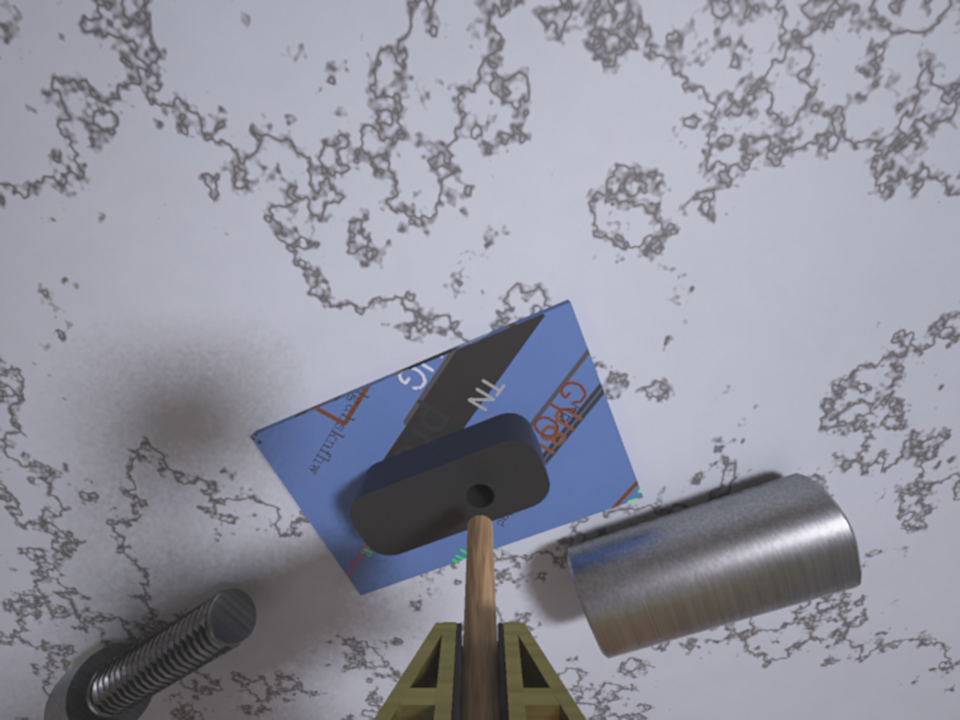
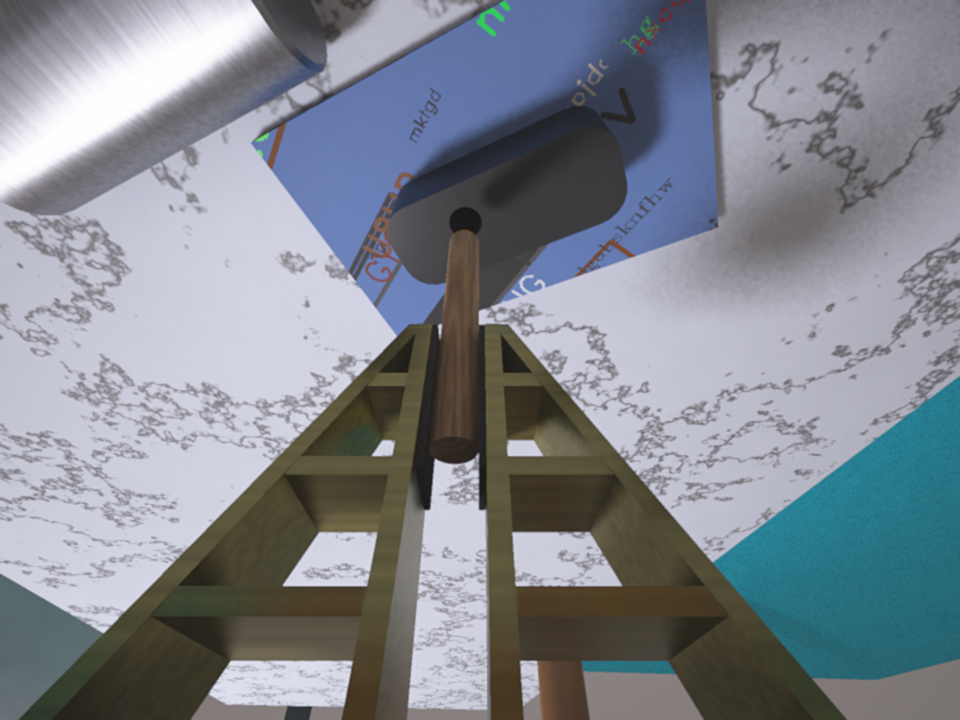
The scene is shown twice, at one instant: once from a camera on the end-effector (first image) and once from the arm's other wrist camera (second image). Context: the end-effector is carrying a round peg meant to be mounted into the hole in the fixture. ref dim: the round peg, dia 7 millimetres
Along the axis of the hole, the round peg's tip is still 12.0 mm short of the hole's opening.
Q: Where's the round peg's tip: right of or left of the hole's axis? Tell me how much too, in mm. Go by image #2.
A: 0 mm
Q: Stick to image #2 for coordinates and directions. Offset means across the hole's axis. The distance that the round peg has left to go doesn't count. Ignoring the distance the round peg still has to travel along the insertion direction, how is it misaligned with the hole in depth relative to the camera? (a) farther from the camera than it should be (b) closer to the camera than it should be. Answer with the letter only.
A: b
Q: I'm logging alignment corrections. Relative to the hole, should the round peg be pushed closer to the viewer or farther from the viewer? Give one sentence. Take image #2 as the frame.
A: It should be pushed farther from the viewer.
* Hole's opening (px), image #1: [480, 496]
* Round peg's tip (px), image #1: [480, 525]
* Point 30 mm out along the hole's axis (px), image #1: [480, 575]
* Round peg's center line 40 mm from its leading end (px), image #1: [480, 672]
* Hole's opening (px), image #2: [465, 222]
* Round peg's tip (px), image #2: [464, 243]
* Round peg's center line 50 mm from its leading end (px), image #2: [456, 405]
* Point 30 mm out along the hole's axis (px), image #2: [462, 289]
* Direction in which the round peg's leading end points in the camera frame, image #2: [0.00, -0.70, 0.72]
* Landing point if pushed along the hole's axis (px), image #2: [465, 220]
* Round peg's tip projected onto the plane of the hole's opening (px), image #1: [480, 498]
